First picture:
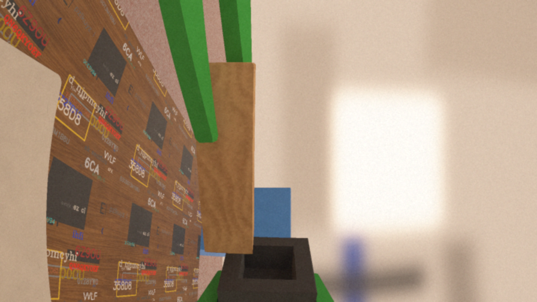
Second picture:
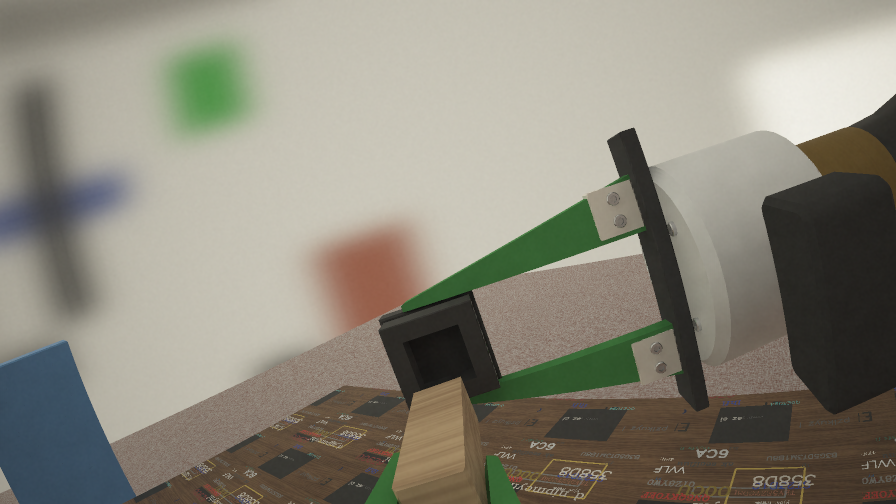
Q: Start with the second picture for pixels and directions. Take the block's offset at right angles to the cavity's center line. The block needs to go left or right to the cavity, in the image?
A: Left

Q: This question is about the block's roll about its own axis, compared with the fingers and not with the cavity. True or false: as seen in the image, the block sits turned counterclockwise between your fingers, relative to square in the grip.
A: True

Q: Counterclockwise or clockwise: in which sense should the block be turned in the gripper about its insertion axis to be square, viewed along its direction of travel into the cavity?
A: Clockwise

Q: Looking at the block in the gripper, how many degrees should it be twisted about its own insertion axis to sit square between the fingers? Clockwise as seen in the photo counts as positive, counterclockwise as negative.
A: 23°

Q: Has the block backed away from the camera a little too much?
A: Yes

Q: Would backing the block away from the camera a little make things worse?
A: Yes
